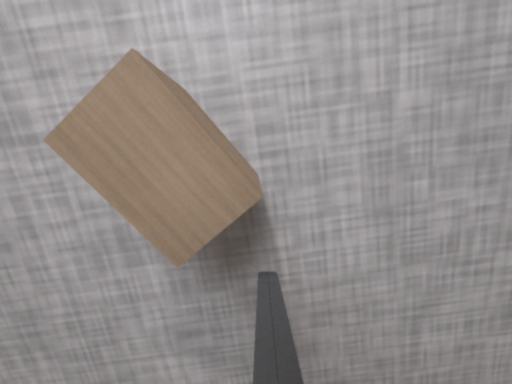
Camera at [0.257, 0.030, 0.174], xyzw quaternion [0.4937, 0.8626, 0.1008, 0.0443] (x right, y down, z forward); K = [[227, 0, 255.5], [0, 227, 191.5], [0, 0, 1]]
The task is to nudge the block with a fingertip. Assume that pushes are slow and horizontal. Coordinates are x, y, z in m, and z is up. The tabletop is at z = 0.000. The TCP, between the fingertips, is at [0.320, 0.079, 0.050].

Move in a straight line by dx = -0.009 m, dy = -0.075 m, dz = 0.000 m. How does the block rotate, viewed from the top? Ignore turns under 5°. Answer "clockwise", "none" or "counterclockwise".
clockwise

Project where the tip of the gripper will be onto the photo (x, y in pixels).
[160, 201]

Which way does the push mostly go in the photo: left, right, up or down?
left

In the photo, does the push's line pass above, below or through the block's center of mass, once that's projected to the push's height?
Below it

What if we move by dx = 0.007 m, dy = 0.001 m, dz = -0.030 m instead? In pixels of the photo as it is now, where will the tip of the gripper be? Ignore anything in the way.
[260, 259]
